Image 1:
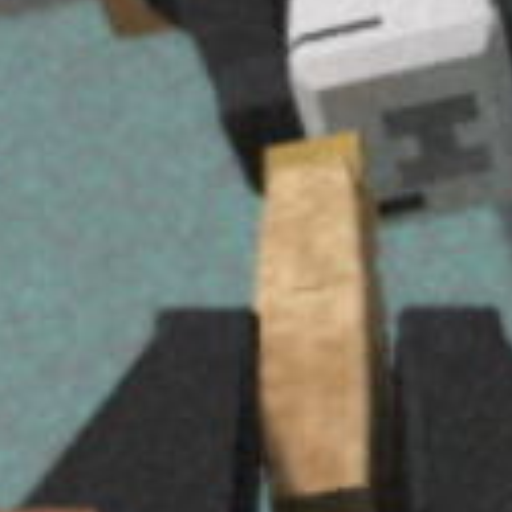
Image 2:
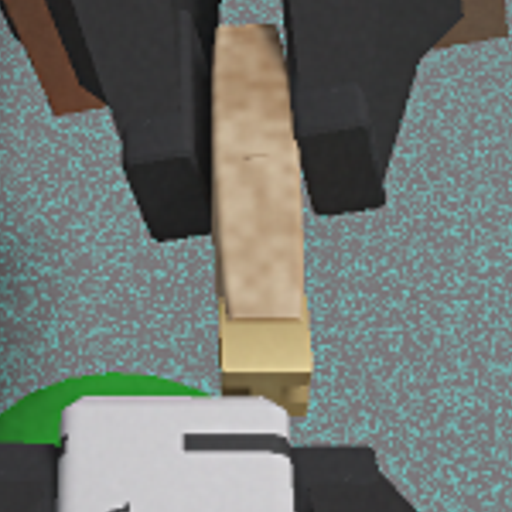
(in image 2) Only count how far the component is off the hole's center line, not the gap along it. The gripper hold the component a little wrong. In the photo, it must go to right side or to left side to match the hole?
Left side
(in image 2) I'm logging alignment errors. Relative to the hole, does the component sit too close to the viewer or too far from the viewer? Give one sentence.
It sits too close to the viewer.
